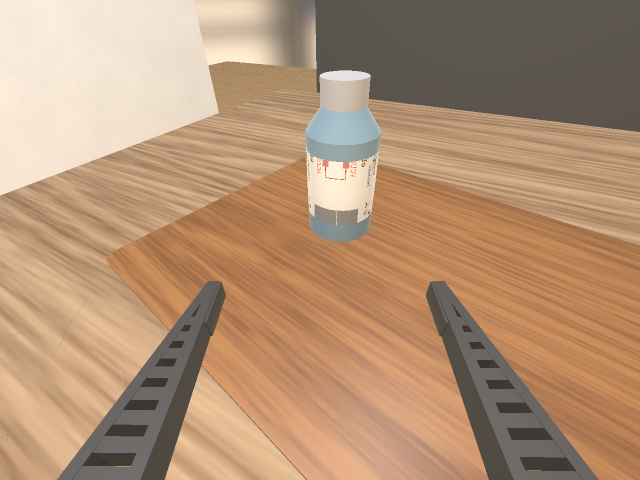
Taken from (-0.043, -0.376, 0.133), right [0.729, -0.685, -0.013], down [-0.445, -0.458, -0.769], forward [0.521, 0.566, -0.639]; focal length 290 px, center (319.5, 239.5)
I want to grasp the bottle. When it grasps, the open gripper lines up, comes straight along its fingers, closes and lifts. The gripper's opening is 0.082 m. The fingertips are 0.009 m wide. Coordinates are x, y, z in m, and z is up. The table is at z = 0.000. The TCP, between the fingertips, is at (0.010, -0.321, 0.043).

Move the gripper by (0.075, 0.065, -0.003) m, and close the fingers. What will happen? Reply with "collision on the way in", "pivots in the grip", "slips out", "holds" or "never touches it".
holds
